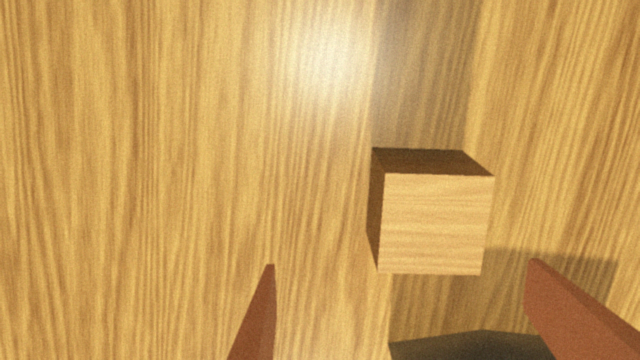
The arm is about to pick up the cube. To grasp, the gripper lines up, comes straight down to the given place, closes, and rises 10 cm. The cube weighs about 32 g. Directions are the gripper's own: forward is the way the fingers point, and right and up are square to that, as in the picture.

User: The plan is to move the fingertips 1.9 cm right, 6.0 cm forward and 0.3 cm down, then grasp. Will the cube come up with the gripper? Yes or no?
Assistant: Yes

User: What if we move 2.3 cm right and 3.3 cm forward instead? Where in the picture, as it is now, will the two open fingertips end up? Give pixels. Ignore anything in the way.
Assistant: (348, 238) and (550, 234)

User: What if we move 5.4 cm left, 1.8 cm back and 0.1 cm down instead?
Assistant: (49, 335) and (338, 328)
